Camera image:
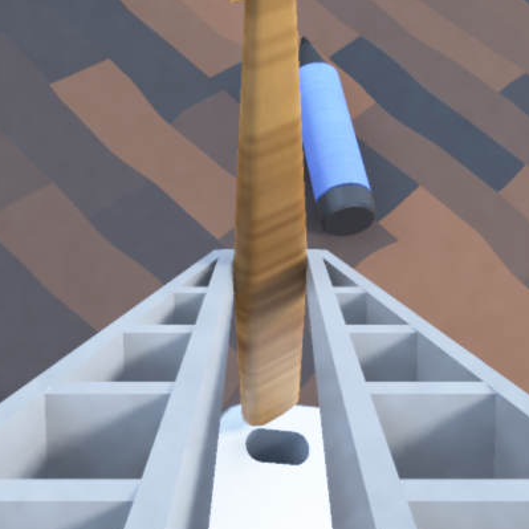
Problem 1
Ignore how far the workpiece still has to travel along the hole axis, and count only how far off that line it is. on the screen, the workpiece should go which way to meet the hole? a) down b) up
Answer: a
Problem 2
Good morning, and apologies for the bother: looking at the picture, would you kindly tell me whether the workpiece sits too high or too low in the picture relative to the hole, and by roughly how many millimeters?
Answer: Too high, by 4.0 mm
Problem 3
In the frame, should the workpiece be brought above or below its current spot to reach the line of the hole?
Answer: Below
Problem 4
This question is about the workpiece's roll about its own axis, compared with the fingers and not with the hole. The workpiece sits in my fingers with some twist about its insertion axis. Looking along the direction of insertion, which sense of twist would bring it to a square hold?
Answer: Clockwise
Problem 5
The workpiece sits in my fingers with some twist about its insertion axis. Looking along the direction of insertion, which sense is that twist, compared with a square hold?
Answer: Counterclockwise
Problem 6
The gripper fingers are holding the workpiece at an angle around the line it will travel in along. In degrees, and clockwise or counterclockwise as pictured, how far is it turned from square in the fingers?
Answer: 30 degrees, counterclockwise
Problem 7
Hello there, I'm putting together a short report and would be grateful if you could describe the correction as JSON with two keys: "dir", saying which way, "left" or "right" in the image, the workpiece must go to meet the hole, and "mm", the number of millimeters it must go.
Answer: {"dir": "right", "mm": 3.1}
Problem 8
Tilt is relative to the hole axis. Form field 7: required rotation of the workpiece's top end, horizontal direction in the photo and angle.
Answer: Right, 14°
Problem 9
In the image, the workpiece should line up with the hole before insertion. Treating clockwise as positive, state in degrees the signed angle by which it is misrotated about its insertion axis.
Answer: -30°
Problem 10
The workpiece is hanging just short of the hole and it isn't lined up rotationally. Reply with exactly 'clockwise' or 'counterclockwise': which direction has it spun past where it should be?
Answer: counterclockwise
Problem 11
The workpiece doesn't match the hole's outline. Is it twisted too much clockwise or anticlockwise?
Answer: anticlockwise
